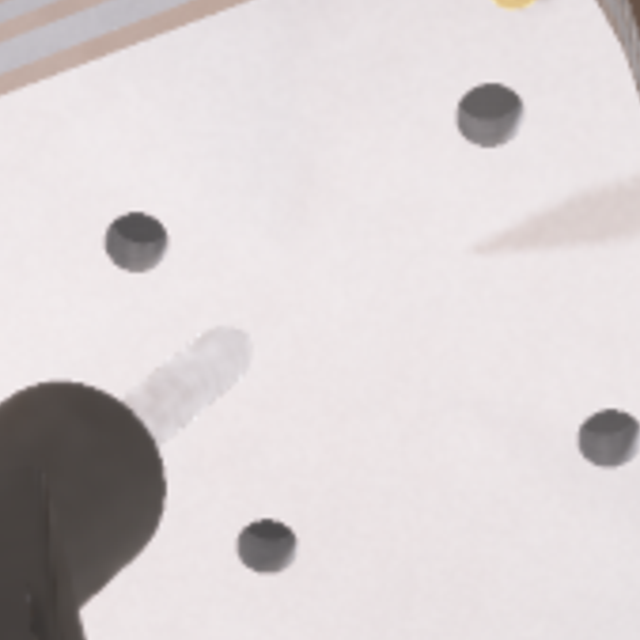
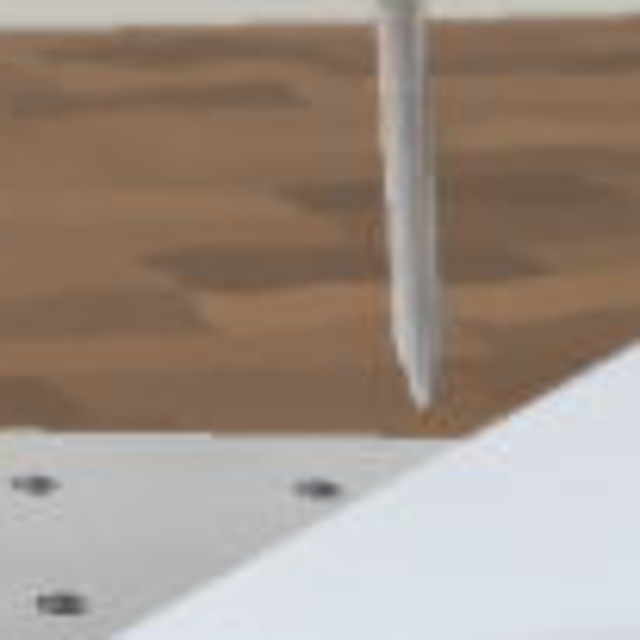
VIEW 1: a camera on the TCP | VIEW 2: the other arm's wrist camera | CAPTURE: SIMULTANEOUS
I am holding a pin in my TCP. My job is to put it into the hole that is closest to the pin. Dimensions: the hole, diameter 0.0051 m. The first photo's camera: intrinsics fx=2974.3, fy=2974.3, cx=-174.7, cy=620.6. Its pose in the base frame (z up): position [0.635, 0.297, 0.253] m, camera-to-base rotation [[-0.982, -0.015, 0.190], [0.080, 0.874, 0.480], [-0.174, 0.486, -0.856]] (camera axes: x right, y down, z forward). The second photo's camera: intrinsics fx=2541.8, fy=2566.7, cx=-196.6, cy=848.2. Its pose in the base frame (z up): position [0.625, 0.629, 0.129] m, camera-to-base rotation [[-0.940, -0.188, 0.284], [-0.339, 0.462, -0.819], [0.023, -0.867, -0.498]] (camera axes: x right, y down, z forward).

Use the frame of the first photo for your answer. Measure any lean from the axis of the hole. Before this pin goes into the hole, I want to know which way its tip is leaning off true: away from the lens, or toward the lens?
Away from the lens

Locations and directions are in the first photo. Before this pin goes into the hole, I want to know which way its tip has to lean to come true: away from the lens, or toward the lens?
Toward the lens

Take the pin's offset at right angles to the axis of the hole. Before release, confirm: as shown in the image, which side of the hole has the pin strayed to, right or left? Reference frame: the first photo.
Right

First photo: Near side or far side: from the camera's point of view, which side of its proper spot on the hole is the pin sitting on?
Far side
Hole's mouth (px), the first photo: (136, 242)
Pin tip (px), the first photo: (246, 335)
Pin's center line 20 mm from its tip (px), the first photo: (168, 399)
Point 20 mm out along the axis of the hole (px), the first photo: (113, 346)
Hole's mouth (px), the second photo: (319, 489)
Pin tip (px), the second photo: (422, 407)
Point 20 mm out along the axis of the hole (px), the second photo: (345, 294)
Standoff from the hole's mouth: 1.1 cm
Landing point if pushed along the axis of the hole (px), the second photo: (406, 514)
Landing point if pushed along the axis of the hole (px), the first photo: (253, 279)

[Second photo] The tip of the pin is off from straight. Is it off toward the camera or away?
toward

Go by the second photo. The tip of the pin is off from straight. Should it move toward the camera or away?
away

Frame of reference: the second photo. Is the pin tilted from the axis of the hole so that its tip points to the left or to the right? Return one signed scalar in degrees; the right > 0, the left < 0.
11

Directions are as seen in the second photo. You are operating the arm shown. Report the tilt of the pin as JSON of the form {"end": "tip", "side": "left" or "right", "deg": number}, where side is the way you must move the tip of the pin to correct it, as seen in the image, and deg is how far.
{"end": "tip", "side": "left", "deg": 11}
